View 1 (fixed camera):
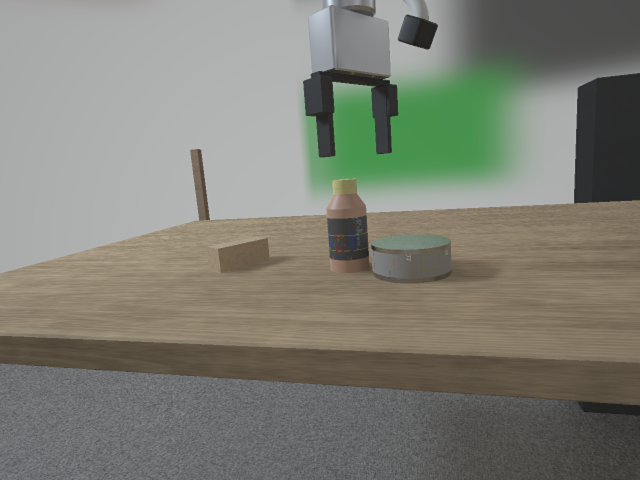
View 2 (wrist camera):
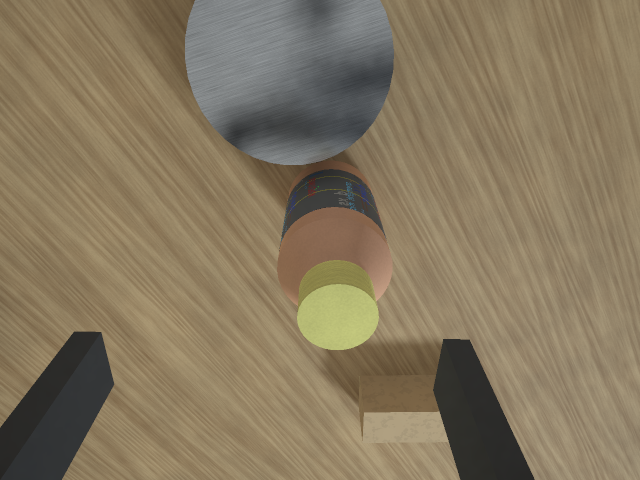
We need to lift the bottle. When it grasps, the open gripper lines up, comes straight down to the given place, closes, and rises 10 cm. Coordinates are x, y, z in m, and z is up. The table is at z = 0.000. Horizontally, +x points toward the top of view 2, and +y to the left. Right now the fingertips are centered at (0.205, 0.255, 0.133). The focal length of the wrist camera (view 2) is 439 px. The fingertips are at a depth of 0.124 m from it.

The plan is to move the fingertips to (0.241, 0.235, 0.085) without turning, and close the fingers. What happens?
The fingers miss it, and close on air.

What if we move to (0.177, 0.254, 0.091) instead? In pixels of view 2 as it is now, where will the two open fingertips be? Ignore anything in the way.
(172, 337) and (405, 342)

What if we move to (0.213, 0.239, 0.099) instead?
(193, 267) and (462, 273)

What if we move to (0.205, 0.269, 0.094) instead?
(117, 281) and (373, 286)

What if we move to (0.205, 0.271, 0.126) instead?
(66, 340) and (378, 346)

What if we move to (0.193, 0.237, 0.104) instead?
(203, 324) and (465, 330)

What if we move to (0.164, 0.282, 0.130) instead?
(58, 446) and (338, 450)

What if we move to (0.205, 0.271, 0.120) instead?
(75, 327) and (376, 333)
